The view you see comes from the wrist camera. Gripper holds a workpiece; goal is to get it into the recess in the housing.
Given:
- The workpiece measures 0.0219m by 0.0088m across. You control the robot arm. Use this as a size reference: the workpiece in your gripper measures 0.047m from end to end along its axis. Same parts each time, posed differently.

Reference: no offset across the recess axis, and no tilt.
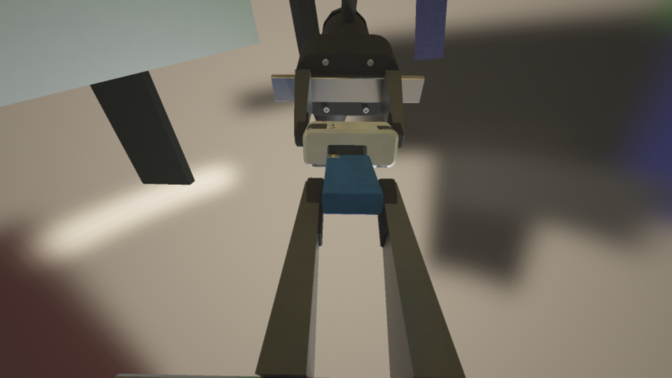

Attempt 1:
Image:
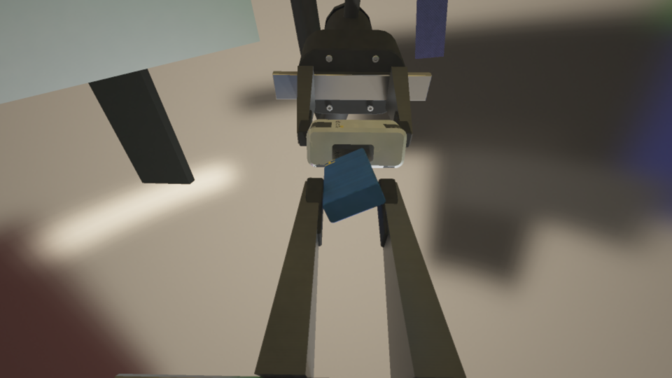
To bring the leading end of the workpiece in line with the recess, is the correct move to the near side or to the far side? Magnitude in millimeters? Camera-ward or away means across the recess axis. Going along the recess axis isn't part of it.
1.6 mm to the near side
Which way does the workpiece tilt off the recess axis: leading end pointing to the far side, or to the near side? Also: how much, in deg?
0°
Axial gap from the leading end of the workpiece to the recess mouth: 11.1 mm

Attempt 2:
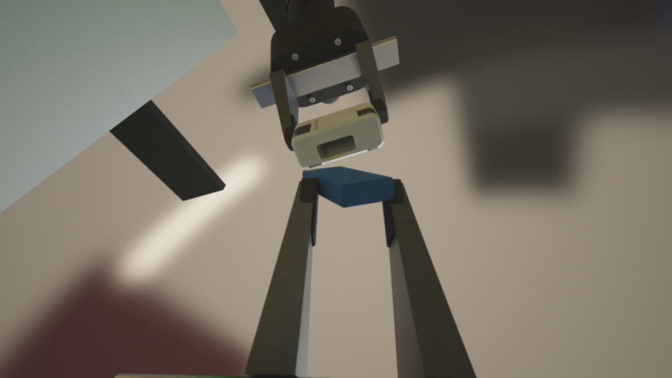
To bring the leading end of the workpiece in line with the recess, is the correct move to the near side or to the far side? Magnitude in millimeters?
3.4 mm to the near side
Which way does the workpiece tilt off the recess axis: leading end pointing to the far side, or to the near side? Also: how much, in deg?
20° to the far side
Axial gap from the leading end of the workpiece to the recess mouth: 30.1 mm

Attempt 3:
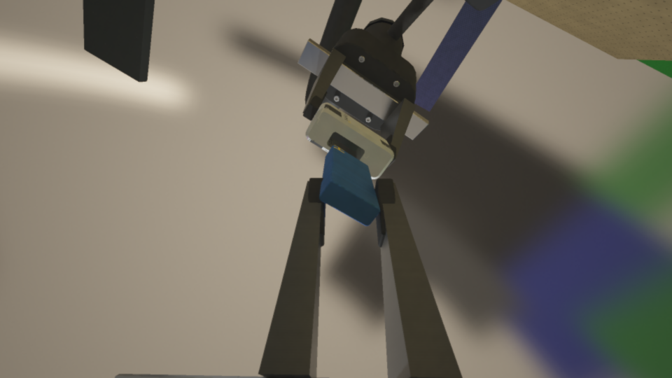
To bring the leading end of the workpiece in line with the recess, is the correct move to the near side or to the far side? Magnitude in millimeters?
0.3 mm to the far side
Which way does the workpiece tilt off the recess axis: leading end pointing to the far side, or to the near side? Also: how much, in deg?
0°
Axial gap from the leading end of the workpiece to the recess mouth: 28.0 mm
